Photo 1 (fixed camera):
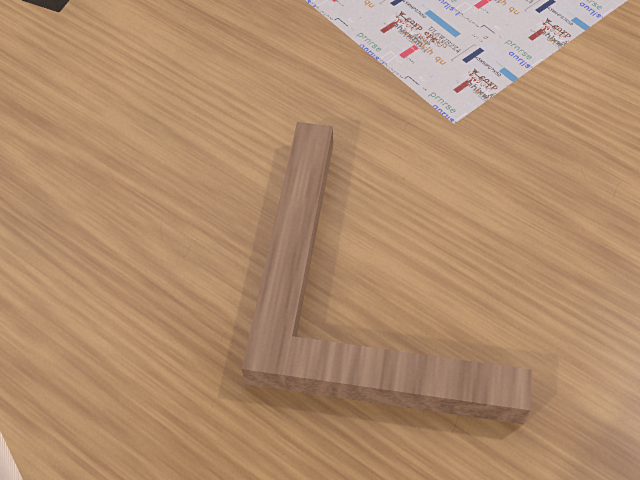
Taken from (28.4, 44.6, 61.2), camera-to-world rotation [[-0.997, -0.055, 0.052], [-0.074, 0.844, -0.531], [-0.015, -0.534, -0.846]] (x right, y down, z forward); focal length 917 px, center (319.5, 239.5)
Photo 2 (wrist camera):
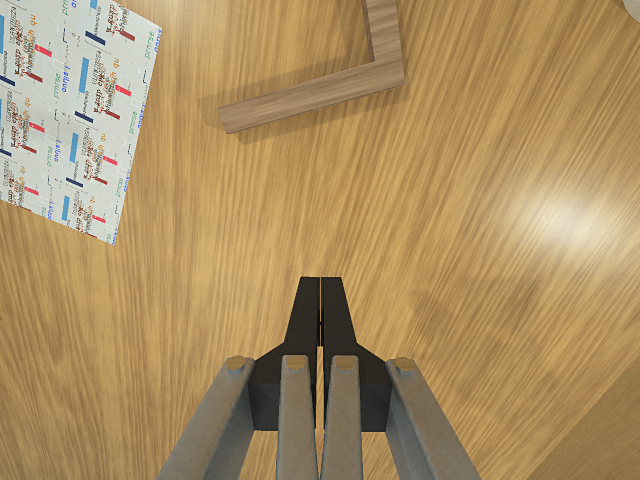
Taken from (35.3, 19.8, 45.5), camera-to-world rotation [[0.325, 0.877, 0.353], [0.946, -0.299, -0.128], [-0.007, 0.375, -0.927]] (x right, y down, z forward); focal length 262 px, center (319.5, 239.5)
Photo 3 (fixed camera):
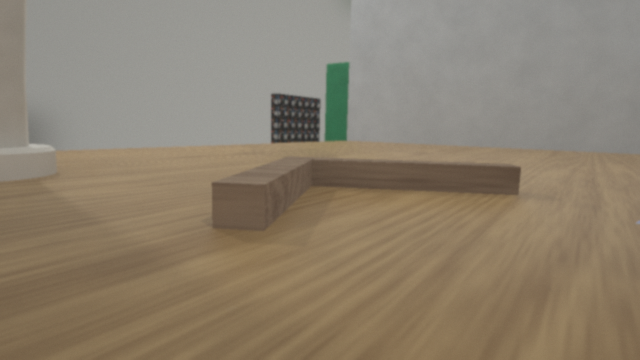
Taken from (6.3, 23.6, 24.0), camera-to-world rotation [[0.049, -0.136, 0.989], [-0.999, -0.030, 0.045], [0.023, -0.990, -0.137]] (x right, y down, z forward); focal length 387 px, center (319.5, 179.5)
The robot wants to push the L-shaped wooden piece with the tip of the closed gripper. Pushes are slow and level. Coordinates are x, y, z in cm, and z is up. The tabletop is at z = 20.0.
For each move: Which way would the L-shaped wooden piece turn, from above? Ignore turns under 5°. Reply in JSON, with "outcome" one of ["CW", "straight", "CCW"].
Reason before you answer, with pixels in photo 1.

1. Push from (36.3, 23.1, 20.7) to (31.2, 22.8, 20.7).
Center of mass: (338, 301)
Path: (206, 300) to (306, 300)
Looking along the push, its line passes 0.1 cm left of the center of mass.
That leaves almost no lever to turn it.
Answer: {"outcome": "straight"}
